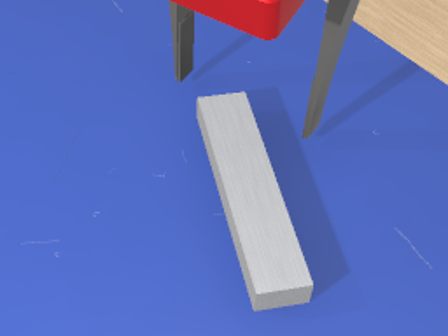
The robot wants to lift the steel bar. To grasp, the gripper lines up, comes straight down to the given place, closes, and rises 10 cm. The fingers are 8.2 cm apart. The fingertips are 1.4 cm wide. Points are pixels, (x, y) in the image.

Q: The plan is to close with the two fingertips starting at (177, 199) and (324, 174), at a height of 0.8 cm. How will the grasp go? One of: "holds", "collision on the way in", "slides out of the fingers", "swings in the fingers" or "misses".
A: holds
